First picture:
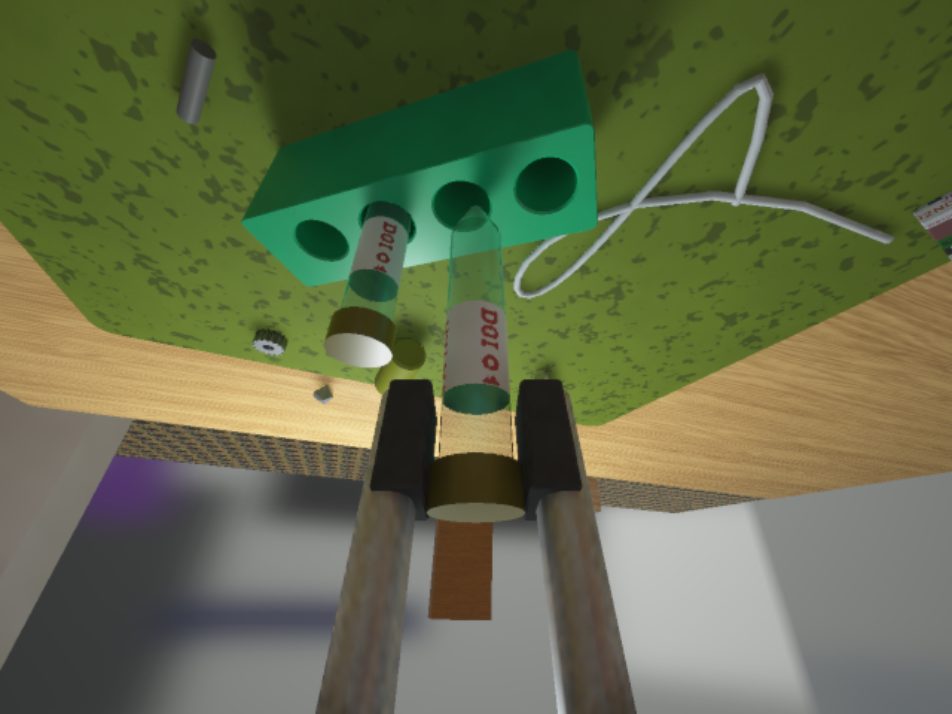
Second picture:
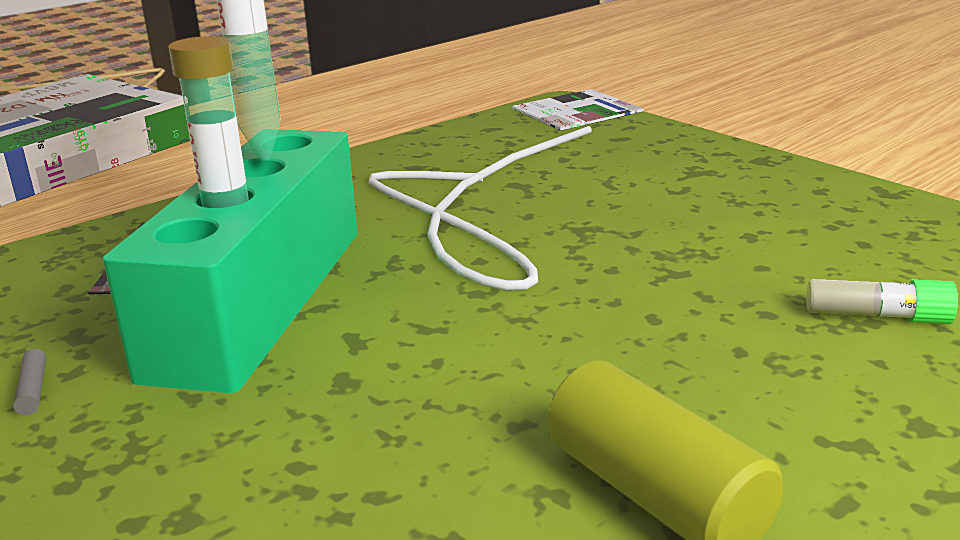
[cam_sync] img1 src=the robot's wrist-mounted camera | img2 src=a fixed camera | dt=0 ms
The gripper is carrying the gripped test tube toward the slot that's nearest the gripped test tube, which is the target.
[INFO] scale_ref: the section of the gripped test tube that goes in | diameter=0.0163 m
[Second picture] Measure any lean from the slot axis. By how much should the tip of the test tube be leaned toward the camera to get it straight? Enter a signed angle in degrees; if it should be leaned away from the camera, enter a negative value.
-3.8°

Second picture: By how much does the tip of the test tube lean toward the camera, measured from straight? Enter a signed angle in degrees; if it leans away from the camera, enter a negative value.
3.8°

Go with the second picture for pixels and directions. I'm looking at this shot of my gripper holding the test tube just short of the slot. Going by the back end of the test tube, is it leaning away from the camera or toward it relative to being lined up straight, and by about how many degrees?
Away from the camera, 3.8°

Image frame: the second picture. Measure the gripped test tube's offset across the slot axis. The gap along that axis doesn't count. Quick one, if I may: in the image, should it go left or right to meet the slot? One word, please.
left

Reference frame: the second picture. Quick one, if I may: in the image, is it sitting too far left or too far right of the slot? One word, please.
right

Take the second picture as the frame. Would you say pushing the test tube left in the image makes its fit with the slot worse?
No

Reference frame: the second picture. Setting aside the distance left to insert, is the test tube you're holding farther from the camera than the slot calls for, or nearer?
Farther
